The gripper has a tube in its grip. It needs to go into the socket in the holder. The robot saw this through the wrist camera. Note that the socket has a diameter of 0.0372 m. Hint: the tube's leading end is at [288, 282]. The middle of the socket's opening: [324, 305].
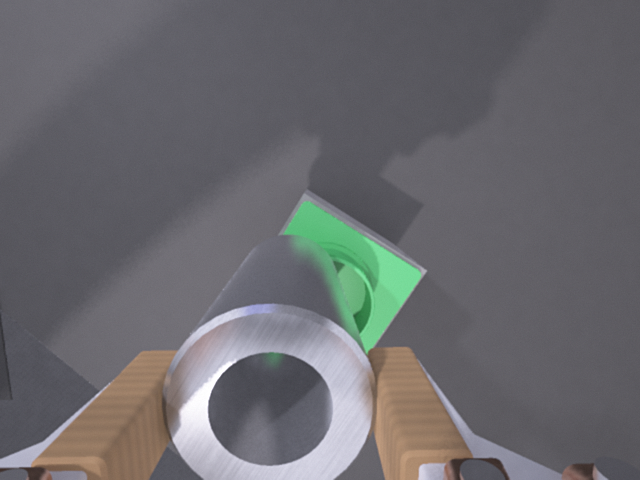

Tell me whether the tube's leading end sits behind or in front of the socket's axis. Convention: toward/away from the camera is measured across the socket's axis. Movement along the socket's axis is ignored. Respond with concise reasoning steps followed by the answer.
Tip at [288, 282], socket at [324, 305]
Gap along the axis ≈ 6.7 mm
Pushed straight in, it lands at [290, 277]
Its miss has a component of 26.6 px toward the viewer
Scale that way ≈ 2.45 px/mm
Offset = 26.6 / 2.45 = 10.9 mm
Answer: In front
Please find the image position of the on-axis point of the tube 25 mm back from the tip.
[285, 305]
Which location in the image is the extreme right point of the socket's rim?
[371, 307]
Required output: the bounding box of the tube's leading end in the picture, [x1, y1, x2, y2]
[240, 234, 337, 328]
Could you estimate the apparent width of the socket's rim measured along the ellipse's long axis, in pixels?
93 px
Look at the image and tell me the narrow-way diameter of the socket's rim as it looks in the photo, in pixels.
89 px
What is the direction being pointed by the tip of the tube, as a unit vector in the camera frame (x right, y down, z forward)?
[-0.04, -0.16, 0.99]
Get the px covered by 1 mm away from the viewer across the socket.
2.4
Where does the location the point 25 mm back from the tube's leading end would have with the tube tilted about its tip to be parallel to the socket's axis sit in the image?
[283, 305]
